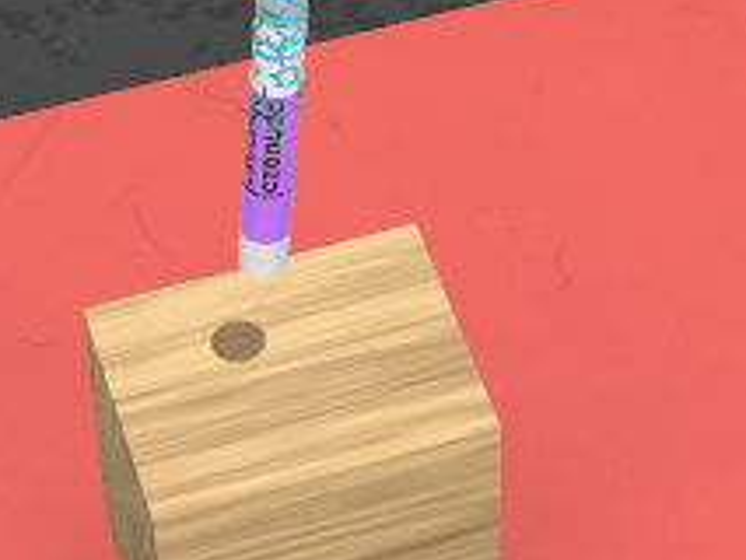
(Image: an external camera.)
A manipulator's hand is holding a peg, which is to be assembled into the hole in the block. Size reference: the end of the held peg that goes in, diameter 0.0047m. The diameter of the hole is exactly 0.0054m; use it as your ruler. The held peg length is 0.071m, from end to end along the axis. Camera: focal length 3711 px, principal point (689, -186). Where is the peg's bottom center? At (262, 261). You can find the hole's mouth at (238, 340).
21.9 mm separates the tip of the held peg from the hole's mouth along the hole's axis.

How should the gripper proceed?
Swing the peg's rear end 6° to the left and 8° toward the viewer, pivoting on its bottom. Shift the peg 2.8 mm to the left and 8.2 mm away from the viewer. Then push it straight in.
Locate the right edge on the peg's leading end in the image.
(286, 261)
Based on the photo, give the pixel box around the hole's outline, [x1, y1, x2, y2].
[211, 319, 264, 361]
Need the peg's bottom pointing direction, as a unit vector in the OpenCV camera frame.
[-0.12, 0.81, 0.57]
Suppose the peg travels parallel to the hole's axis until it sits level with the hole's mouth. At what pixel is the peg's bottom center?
(270, 403)
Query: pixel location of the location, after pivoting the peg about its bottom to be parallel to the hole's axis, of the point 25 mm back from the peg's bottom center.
(252, 82)
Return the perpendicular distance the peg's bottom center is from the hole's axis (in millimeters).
8.7 mm
